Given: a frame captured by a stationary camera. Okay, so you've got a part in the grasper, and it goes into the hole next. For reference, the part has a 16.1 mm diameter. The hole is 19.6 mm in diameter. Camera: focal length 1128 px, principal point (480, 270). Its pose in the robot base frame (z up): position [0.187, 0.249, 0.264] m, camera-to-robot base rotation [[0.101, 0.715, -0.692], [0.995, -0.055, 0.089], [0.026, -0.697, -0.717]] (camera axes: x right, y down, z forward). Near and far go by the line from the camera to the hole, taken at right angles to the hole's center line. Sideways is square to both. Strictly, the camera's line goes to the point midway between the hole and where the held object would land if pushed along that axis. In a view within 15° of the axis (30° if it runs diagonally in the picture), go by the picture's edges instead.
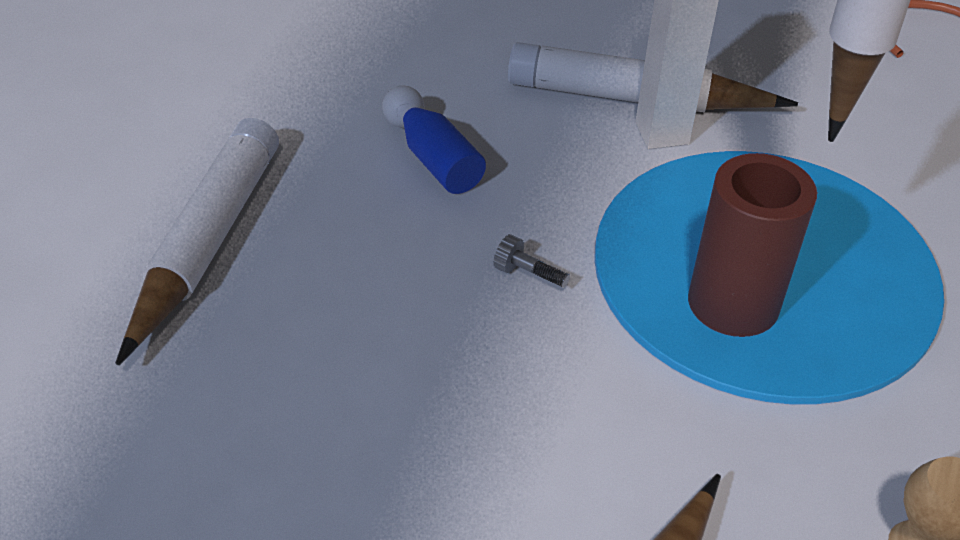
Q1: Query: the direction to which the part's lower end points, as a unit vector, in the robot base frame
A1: [-0.02, 0.02, -1.00]
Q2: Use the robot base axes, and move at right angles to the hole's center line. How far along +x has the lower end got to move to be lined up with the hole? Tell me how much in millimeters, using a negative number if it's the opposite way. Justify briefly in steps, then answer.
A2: Move right ≈ -13.1 mm, along [0.46, 0.89, 0.00]
Move farther from the camera ≈ 3.1 mm, along [-0.89, 0.46, 0.00]
x: -13.1 × 0.46 + 3.1 × -0.89 = -8.8 mm
Answer: -8.8
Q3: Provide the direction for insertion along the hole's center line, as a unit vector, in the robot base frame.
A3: [0.00, 0.00, -1.00]
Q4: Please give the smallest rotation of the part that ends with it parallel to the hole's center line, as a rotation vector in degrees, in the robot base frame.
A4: [-1, -1, 0]
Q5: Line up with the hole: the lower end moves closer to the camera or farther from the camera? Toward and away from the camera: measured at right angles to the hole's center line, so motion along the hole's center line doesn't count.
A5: farther
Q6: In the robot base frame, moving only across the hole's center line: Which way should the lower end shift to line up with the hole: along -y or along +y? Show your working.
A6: Move right ≈ -13.1 mm, along [0.46, 0.89, 0.00]
Move farther from the camera ≈ 3.1 mm, along [-0.89, 0.46, 0.00]
y: -13.1 × 0.89 + 3.1 × 0.46 = -10.2 mm
Answer: -y
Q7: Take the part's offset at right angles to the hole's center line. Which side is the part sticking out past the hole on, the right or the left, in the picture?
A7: right
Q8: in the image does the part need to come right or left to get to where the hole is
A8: left
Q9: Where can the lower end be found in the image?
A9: (830, 140)
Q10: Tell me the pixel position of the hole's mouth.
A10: (766, 185)
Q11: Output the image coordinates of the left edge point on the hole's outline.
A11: (732, 176)
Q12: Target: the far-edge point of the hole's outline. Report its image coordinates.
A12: (772, 164)
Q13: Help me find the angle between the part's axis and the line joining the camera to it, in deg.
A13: 52°
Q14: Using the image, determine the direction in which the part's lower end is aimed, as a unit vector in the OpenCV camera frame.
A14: [-0.01, 0.68, 0.73]
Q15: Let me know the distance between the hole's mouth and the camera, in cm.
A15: 33.1 cm
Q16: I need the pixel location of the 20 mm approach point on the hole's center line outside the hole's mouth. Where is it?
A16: (781, 129)
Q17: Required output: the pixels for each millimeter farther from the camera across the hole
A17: 2.3
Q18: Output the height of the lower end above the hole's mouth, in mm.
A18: 22.9 mm
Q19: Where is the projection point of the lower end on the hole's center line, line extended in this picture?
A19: (783, 121)
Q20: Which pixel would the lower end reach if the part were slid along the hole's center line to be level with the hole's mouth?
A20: (810, 203)
